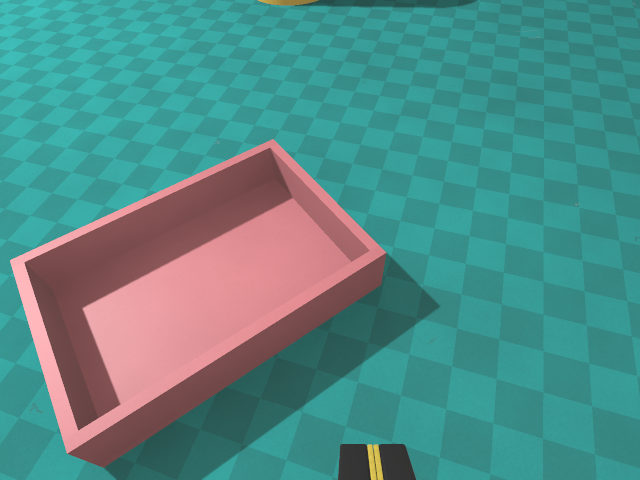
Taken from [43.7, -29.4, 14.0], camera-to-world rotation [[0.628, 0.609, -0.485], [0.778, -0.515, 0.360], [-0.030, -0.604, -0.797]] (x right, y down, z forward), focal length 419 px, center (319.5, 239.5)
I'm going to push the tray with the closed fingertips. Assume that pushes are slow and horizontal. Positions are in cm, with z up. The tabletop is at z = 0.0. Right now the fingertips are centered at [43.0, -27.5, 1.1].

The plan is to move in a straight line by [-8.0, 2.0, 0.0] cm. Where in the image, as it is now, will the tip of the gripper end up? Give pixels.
[264, 253]

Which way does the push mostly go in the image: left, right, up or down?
up

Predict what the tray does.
It slides, and turns counterclockwise by about 30° (seen from above).
